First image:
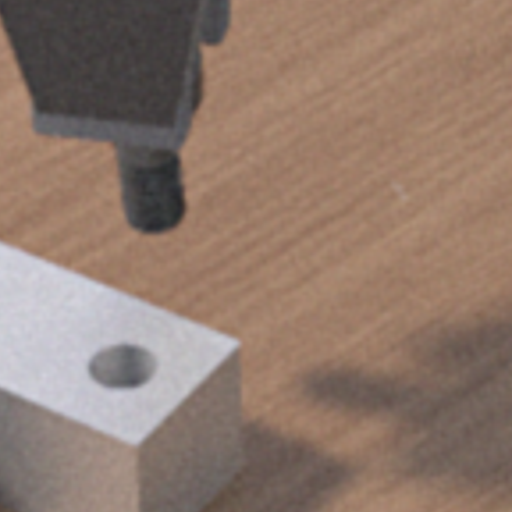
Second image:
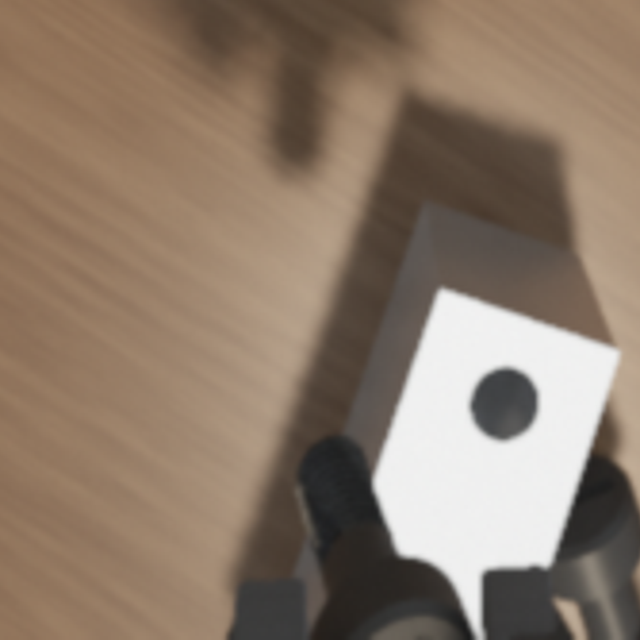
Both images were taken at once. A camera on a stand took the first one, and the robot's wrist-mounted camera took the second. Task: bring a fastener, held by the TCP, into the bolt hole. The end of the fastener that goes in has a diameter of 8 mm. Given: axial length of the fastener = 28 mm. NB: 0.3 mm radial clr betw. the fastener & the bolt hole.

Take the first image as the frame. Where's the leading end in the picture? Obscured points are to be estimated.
(154,212)

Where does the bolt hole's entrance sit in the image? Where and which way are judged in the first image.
(122,366)

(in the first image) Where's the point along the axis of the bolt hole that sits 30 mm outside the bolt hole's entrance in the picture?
(112,168)

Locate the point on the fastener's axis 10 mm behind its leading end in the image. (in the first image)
(148,159)

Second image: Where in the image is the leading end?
(330,471)

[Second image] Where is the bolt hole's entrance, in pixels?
(504,403)

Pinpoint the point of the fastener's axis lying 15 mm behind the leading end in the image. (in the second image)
(366,581)

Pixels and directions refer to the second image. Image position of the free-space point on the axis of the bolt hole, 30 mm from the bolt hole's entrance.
(557,630)

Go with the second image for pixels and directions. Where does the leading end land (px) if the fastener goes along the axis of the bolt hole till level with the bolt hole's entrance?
(329,420)

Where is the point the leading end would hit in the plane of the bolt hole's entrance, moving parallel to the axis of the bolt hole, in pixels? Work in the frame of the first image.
(157,262)

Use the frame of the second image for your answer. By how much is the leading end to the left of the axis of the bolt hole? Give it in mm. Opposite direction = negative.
20.1

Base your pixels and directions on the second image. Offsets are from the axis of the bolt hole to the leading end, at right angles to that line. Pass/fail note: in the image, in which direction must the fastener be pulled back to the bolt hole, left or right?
Right

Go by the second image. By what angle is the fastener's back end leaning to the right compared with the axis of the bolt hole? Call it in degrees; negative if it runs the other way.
12.1

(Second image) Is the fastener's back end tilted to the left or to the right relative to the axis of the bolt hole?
right

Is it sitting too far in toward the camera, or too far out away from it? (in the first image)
Too far out away from it

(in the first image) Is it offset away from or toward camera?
Away
